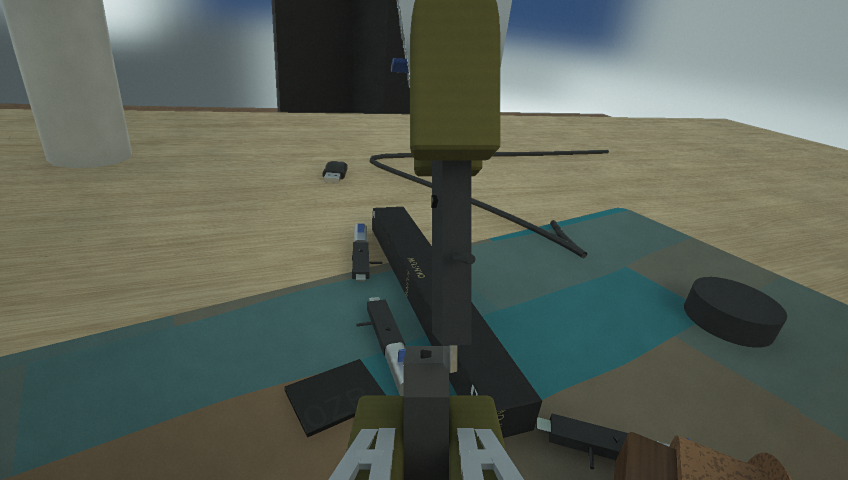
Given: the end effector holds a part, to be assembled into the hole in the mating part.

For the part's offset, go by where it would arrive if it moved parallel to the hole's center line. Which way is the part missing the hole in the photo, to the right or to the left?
It's missing it to the right.
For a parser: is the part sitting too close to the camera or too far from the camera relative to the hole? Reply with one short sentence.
It is too close to the camera.
